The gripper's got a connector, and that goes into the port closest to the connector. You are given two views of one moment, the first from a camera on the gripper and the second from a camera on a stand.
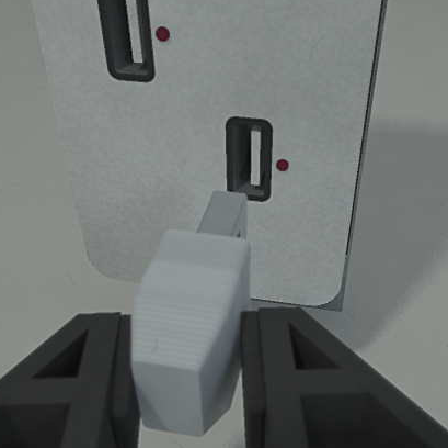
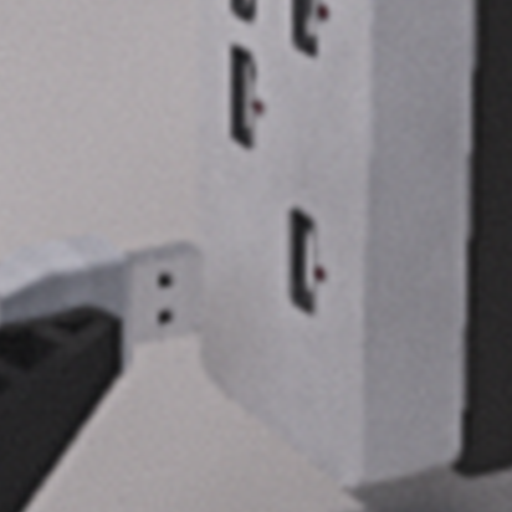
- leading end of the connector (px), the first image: (231, 227)
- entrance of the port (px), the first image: (248, 161)
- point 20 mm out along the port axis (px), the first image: (221, 239)
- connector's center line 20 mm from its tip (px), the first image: (193, 331)
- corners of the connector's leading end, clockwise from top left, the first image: (213, 188), (247, 192), (247, 262), (216, 258)
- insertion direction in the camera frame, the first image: [0.19, -0.68, 0.70]
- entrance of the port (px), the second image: (302, 261)
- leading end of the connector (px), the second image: (195, 285)
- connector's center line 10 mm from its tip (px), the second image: (129, 298)
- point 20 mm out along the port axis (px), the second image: (174, 287)
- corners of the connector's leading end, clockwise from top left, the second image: (187, 238), (202, 249), (203, 331), (187, 320)
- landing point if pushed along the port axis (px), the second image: (305, 262)
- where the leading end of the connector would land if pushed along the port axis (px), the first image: (253, 161)
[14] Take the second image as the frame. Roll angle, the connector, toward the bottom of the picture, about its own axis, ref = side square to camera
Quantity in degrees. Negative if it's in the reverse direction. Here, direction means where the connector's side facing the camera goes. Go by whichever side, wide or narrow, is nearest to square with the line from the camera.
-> 25
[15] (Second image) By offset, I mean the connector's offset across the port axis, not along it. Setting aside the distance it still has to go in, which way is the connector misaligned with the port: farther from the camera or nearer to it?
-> Nearer
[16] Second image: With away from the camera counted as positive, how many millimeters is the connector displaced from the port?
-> -0.7 mm
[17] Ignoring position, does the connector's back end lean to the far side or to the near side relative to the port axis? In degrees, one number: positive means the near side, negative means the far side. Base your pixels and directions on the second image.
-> -1
